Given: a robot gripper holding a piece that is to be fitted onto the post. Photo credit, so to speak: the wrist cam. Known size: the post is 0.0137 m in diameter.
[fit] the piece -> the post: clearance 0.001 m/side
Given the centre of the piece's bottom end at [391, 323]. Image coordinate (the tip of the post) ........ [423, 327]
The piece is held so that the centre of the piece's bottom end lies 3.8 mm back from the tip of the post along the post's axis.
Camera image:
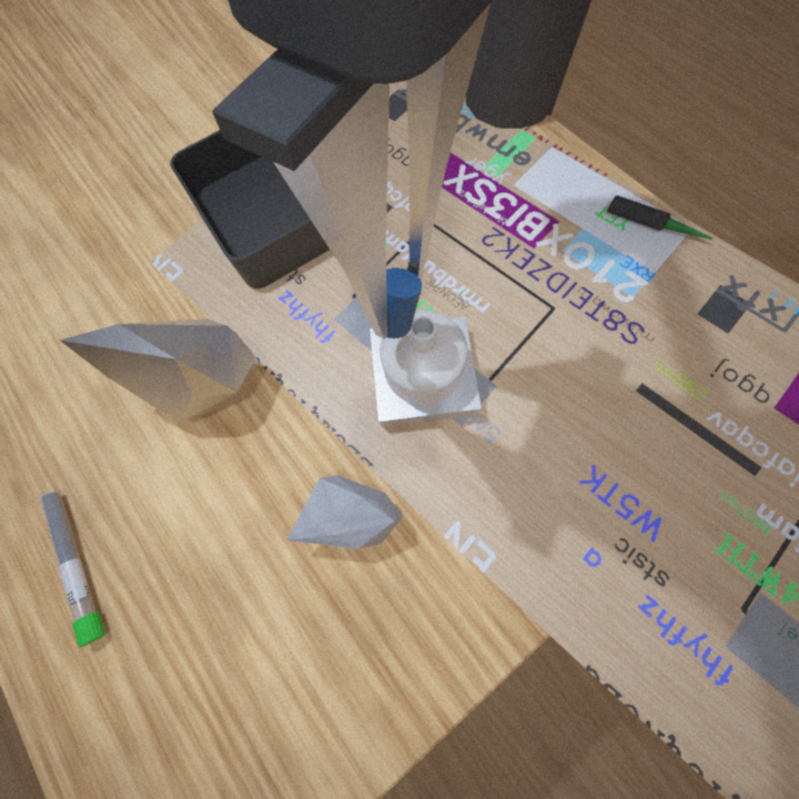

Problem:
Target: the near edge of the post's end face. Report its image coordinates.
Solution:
[424, 339]

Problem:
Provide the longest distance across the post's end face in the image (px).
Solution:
26 px

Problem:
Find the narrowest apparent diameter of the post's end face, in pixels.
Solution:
24 px

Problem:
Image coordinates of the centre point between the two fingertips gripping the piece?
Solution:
[398, 312]

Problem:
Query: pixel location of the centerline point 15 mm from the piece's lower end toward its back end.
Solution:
[396, 302]

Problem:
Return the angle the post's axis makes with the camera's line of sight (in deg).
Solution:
27°

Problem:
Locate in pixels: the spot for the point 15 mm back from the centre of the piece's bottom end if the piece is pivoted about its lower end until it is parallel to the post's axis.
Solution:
[389, 309]

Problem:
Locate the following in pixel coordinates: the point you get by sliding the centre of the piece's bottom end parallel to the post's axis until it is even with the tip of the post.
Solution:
[392, 327]

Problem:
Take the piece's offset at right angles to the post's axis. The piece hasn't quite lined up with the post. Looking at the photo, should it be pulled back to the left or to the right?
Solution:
It should be pulled back to the right.

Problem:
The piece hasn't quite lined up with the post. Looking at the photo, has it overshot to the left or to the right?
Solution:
It has overshot to the left.

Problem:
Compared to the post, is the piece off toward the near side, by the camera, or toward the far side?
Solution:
Toward the far side, 2 mm.

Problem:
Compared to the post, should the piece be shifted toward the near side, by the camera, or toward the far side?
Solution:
Toward the near side, 2 mm.

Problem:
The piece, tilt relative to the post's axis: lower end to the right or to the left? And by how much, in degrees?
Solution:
left, 14°

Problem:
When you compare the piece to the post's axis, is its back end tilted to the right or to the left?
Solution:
right

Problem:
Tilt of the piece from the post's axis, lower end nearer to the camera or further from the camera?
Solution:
nearer

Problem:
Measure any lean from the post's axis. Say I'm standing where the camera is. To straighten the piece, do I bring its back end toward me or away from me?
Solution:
Toward
